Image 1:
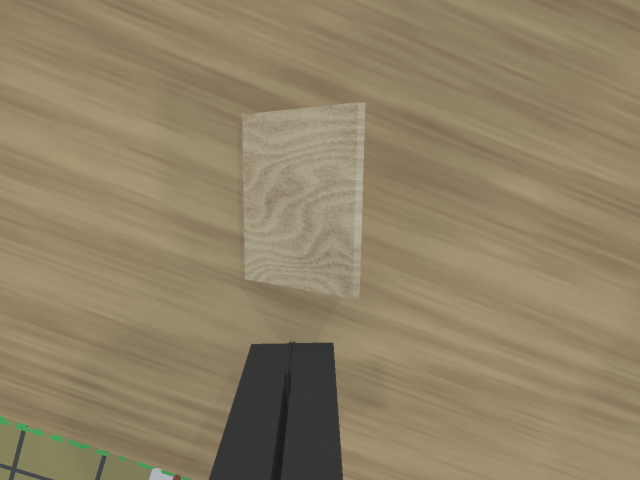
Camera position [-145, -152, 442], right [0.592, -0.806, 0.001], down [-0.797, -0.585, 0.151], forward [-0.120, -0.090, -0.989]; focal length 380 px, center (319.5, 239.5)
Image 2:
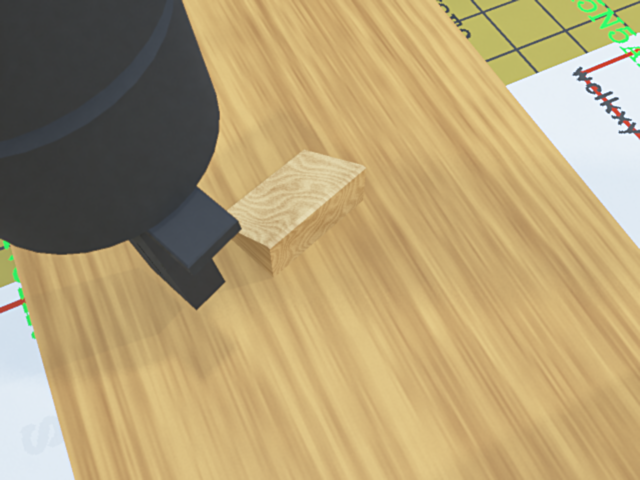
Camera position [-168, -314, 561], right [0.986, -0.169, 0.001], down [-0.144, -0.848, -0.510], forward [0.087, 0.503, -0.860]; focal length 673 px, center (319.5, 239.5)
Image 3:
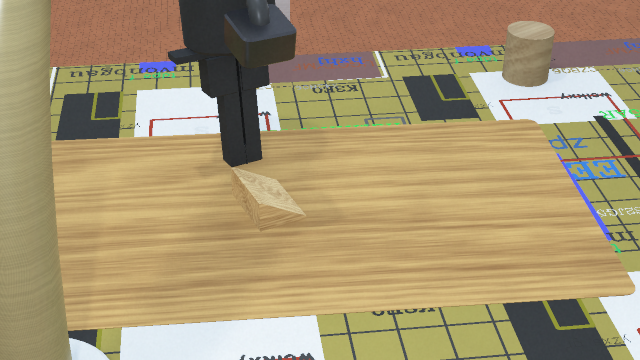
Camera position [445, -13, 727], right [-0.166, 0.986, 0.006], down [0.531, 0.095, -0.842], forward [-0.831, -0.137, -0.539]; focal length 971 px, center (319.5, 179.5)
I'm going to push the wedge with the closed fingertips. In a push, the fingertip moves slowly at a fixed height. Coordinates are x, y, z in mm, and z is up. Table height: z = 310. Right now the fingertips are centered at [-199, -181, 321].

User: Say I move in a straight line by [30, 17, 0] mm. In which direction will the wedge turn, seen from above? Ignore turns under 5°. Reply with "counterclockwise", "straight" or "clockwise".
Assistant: straight

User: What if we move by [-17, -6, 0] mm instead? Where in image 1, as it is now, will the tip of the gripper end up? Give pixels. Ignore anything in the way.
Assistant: [278, 407]
